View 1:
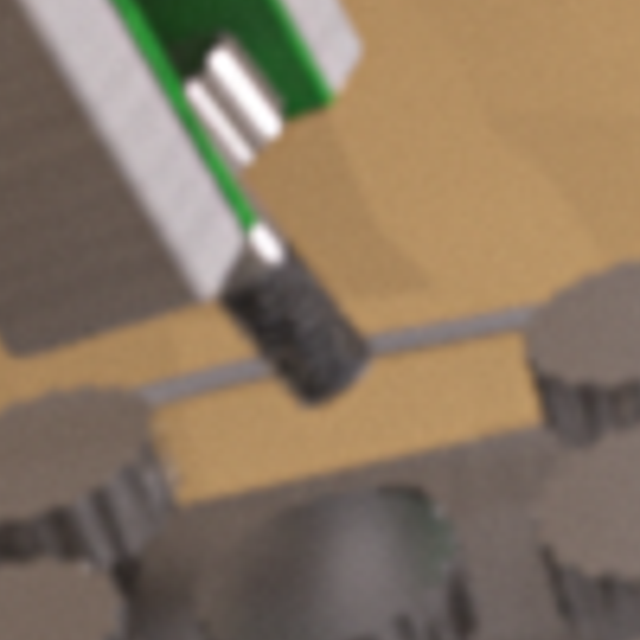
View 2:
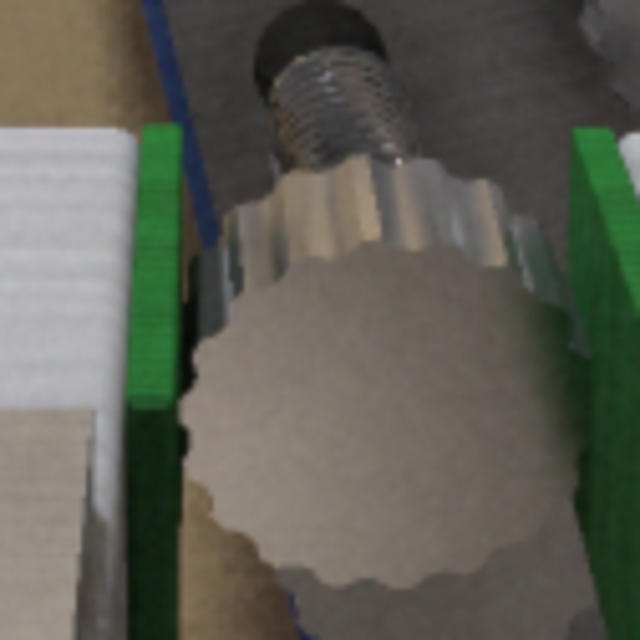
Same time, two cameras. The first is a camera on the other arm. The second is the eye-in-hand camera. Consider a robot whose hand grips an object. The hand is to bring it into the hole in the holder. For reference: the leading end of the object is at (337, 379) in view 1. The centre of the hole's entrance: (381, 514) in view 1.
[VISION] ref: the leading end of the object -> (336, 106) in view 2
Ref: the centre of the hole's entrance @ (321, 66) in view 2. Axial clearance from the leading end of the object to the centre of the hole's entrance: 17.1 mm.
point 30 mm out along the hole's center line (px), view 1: (299, 270)
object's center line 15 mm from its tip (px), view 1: (247, 266)
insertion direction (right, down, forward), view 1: [0.19, 0.83, 0.51]
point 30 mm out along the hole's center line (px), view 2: (351, 145)
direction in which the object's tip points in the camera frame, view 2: [-0.01, -0.38, 0.93]
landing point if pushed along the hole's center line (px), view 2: (320, 65)
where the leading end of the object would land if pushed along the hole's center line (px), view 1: (382, 514)
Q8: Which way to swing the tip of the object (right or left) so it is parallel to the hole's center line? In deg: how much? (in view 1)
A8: left, 18°
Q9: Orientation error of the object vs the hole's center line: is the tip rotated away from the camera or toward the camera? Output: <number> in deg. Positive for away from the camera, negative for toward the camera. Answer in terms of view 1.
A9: -8
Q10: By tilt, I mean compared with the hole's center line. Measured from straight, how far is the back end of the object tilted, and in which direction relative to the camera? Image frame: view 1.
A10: 8°, away from the camera
